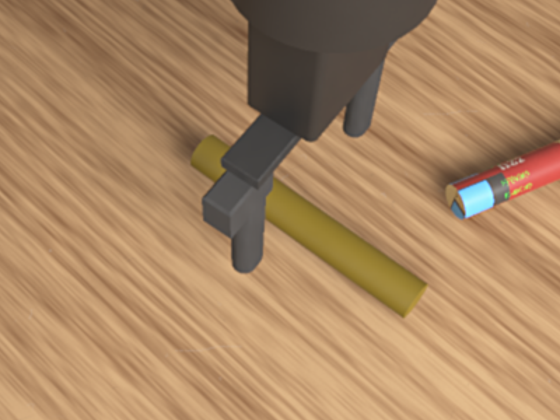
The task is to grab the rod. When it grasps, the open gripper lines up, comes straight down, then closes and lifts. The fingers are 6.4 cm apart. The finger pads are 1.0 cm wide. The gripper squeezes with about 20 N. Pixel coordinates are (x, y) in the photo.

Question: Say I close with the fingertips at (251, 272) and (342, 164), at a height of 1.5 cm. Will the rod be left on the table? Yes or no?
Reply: Yes
